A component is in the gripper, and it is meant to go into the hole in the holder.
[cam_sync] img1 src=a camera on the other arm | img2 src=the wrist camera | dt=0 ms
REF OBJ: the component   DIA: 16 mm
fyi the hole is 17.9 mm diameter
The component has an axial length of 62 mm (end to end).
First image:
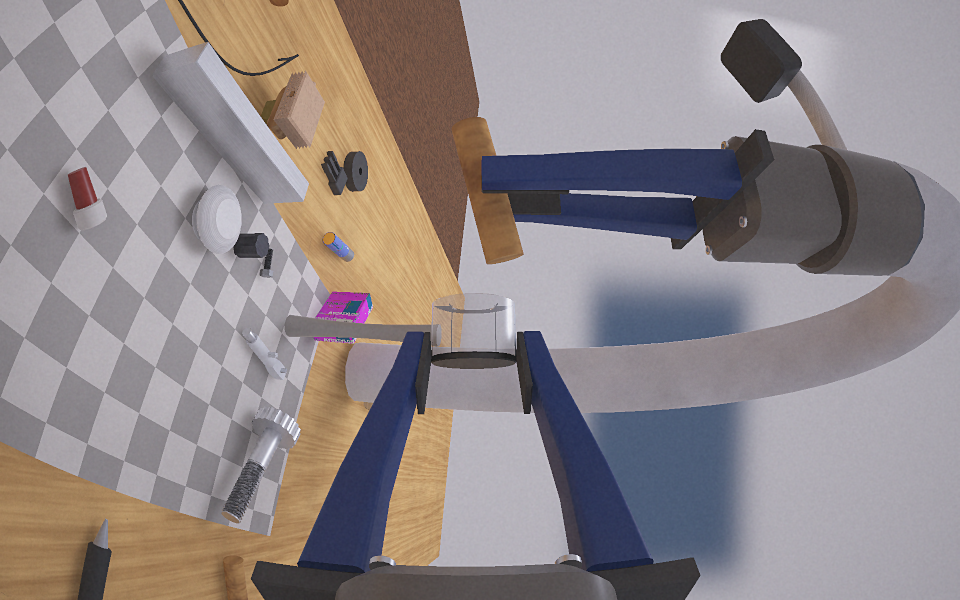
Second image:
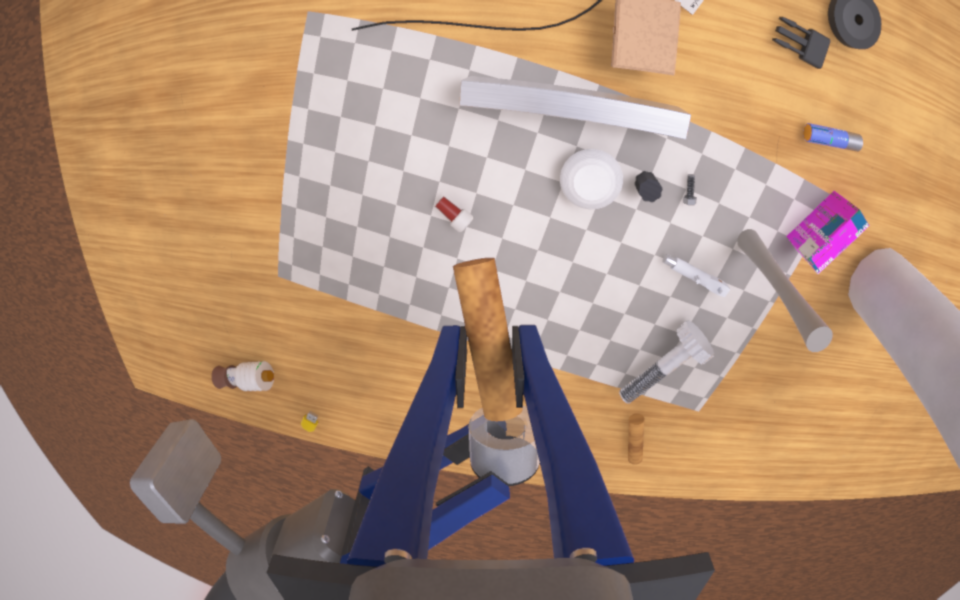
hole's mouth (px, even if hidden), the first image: x=473, y=304
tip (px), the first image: x=505, y=258
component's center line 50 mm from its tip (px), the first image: x=475, y=149
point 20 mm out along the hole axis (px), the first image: x=473, y=257
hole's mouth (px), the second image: x=505, y=424
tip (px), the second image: x=503, y=411
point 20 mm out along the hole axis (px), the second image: x=506, y=389
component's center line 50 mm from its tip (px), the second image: x=479, y=293
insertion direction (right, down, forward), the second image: [0.02, 0.89, 0.45]
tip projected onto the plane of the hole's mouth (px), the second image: x=502, y=444
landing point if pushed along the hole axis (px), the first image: x=506, y=303
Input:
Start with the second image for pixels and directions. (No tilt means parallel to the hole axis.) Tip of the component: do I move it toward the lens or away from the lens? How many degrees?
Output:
Away from the lens, 14°
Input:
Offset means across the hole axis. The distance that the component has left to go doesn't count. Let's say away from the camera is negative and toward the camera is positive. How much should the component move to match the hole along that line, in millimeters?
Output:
-13.1 mm
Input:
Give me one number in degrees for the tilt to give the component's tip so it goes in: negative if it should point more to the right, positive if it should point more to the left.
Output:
+11°
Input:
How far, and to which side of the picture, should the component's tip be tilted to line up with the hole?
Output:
11° to the left
